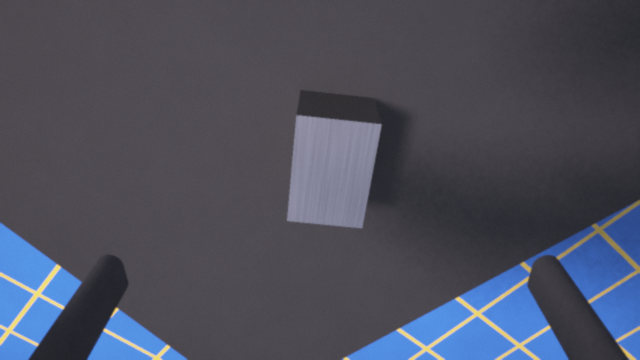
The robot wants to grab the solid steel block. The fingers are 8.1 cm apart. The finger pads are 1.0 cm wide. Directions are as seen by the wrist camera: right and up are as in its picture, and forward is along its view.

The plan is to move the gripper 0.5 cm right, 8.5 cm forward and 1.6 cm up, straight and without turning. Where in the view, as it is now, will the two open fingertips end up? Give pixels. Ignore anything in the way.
(233, 185) and (440, 185)

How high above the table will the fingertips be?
2.2 cm

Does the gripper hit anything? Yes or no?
No

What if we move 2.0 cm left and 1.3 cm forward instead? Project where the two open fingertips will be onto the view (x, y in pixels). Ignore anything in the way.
(65, 260) and (416, 260)

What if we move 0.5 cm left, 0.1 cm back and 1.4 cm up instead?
(99, 202) and (503, 202)

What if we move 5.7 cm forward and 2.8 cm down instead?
(202, 322) and (449, 323)
